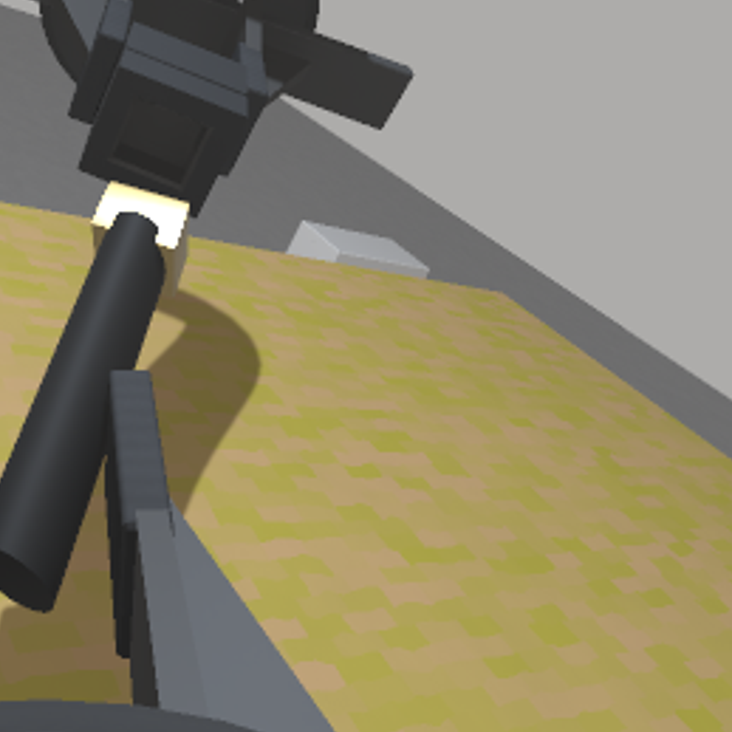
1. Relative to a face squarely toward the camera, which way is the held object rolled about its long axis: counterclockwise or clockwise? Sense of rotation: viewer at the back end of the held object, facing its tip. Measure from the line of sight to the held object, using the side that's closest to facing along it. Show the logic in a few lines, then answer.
Across its tip, its midline runs from (114, 205) to (187, 227)
Square to the camera, that would run from (115, 200) to (186, 232)
So it's rolled about 13° counterclockwise
So: Counterclockwise
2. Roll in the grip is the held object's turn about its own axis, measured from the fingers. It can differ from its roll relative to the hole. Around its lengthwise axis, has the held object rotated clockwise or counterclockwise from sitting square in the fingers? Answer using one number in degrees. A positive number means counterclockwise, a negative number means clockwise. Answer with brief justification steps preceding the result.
Across its tip, its midline runs from (114, 205) to (187, 227)
Square in the fingers, that would run from (114, 203) to (187, 229)
So it's rolled about 6° counterclockwise
So: +6
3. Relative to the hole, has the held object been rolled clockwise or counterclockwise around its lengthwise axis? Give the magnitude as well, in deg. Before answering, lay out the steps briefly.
Across its tip, its midline runs from (114, 205) to (187, 227)
Matched to the hole, that would run from (115, 198) to (185, 233)
So it's rolled about 18° counterclockwise
So: Counterclockwise, 18°
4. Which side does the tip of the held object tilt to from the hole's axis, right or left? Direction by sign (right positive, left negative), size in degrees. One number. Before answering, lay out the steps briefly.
Tip at (150, 216)
50 mm back along its center line: (42, 497)
If it were straight, that would be at (109, 459)
The difference has a component of 62.5 px left
At about 7.54 px/mm, that's 62.5 / 7.54 = 8.3 mm
Its back end leans asin(8.3 / 50) = 10° that way, so its tip points right
So: +10
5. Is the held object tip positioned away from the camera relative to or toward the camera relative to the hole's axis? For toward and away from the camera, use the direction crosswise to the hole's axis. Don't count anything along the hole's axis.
Away
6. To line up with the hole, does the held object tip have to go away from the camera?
No
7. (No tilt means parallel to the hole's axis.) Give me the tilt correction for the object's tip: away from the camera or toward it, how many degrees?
Away from the camera, 18°
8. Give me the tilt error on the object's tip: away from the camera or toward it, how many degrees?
Toward the camera, 18°
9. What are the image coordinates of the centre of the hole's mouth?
(158, 144)
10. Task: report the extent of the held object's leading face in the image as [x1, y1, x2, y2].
[113, 181, 188, 250]
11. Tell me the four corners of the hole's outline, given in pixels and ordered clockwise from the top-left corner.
(136, 100), (208, 129), (180, 187), (111, 158)
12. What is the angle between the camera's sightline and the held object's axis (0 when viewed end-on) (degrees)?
56°
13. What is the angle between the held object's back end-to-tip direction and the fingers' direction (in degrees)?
30°
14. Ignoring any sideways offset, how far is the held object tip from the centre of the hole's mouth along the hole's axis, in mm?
18.0 mm
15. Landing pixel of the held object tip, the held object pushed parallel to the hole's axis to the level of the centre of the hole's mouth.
(159, 162)
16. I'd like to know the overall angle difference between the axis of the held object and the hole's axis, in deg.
20°
